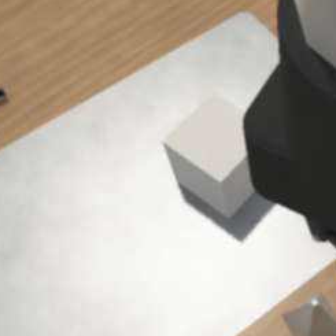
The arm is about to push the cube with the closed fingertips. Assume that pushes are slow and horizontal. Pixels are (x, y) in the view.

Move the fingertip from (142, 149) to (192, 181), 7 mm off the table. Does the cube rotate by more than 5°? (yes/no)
yes

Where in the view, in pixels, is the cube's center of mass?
(221, 155)

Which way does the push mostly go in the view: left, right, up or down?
right
